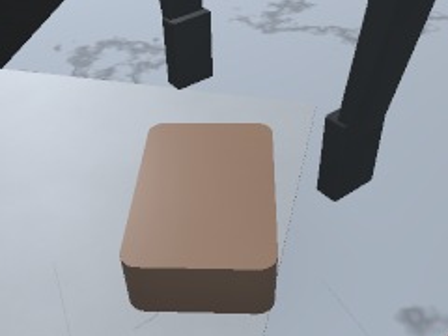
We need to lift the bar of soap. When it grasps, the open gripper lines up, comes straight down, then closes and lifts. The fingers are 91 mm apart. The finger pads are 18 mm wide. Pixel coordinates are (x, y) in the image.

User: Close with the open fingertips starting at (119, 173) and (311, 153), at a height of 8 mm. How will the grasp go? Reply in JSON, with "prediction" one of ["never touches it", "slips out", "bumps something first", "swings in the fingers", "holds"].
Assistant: {"prediction": "holds"}
